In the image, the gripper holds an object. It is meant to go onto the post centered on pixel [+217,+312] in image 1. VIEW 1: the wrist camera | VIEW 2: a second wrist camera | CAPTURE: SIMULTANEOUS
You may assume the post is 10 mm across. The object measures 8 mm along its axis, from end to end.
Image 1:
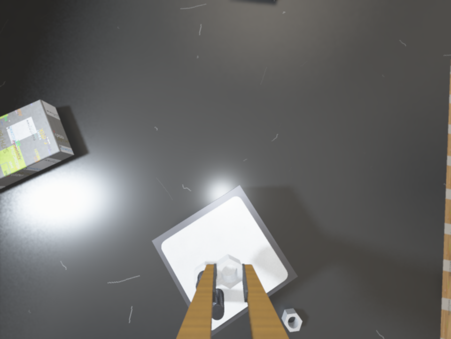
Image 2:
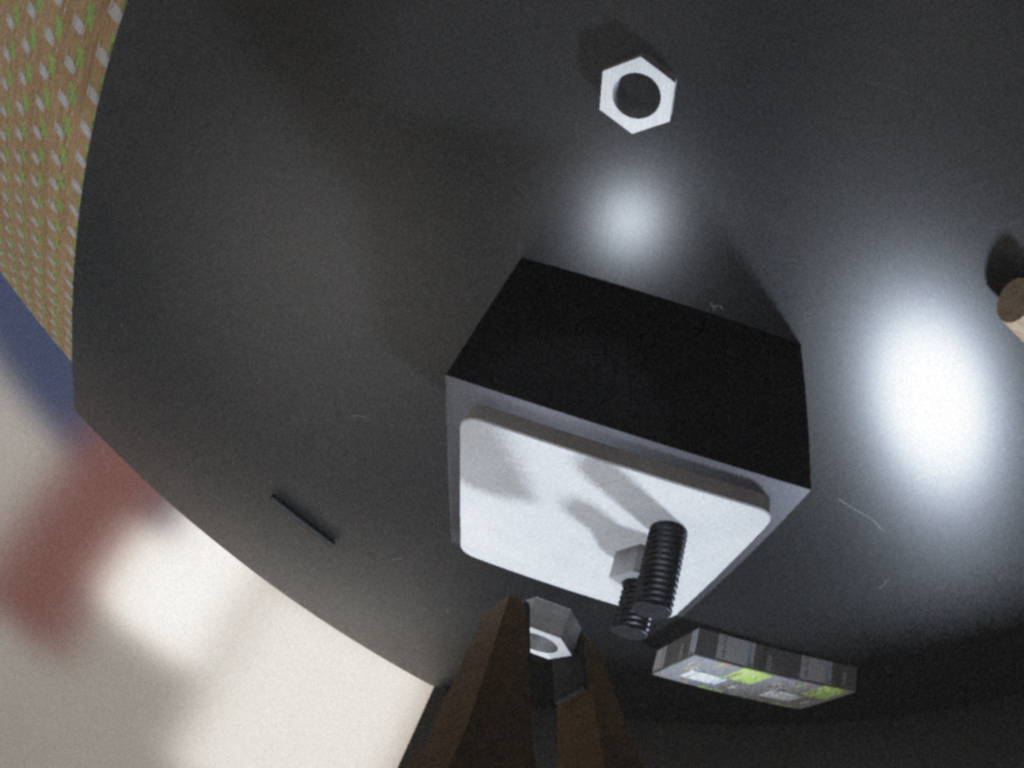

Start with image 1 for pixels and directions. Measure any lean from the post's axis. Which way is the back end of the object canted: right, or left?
It's canted right.
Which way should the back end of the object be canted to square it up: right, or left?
It should be canted left.
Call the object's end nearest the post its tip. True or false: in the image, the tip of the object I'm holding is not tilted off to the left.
False
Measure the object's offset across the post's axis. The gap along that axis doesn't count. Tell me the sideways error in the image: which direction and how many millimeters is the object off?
Right, 7.6 mm
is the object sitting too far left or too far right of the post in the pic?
too far right
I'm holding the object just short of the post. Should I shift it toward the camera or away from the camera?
I should shift it away from the camera.
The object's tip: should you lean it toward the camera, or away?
away
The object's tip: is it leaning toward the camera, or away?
toward
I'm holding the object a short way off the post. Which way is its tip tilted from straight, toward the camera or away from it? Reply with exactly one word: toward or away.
toward
